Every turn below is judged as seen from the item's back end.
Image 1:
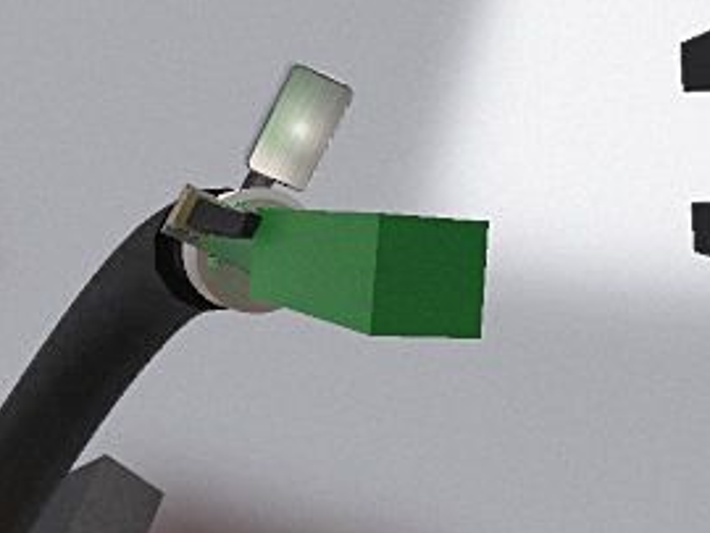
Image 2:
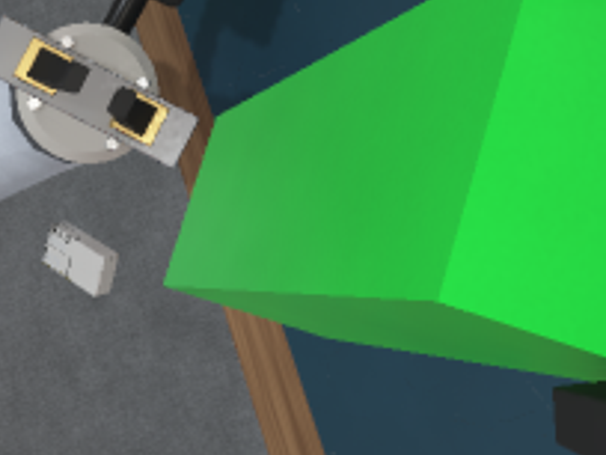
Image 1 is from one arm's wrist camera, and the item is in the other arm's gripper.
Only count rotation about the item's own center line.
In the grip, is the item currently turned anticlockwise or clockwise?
clockwise
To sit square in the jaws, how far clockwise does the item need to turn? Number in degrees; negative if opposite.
-22
